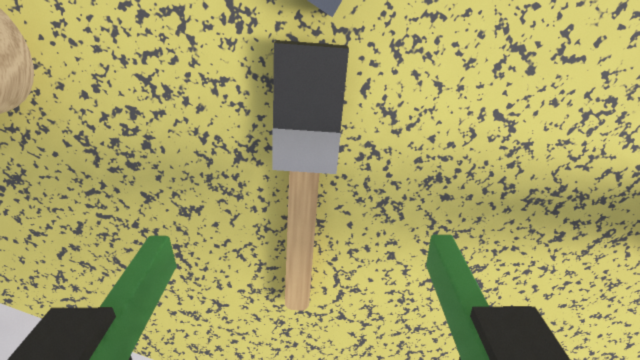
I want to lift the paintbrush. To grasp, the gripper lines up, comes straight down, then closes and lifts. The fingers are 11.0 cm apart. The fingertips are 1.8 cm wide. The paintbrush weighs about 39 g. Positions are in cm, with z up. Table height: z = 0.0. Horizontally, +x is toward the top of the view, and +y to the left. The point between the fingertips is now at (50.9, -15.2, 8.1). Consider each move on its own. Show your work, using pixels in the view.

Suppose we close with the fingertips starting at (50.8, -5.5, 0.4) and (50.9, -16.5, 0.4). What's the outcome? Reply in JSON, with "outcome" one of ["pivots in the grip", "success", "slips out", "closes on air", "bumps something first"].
Open fingertips: (152, 172) and (328, 171)
Their height above the table: 0.4 cm
Way in: a finger hits the paintbrush at (337, 166).
Answer: {"outcome": "bumps something first"}

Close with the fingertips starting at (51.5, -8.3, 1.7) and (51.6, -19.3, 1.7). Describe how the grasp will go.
Open fingertips: (187, 171) and (377, 170)
Their height above the table: 1.7 cm
Way in: clear.
Between the pads: nothing. They close 0.4 cm short of it.
Answer: The fingers miss it, and close on air.

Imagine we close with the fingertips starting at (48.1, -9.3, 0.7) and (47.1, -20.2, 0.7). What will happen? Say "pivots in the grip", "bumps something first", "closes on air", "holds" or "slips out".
Open fingertips: (216, 212) and (383, 225)
Their height above the table: 0.7 cm
Way in: clear.
The fingers overlap it by 0.5 cm from their tips.
Width at the pads: 1.7 cm
Once gripped, the pads press on it head-on.
Weight: about 39 g
Center of mass: (304, 176), 3.1 cm horizontally from the middle of where it's gripped
The pads can hold that.
Answer: holds

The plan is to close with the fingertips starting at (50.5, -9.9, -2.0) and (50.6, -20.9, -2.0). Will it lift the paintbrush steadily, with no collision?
Open fingertips: (231, 160) and (391, 159)
Their height above the table: -2.0 cm
Way in: a finger hits the table at (220, 162).
Answer: No

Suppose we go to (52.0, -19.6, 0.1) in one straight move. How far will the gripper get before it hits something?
Path of the gripper's tip: (300, 250) to (379, 153)
Height above the table: 8.1 cm to 0.1 cm
After 7.9 cm, a finger hits the paintbrush at (273, 152).
Answer: About 7.9 cm

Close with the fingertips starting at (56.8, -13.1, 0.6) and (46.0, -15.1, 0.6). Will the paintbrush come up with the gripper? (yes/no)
Open fingertips: (265, 74) and (307, 236)
Their height above the table: 0.6 cm
Way in: a finger hits the paintbrush at (277, 71).
Answer: no
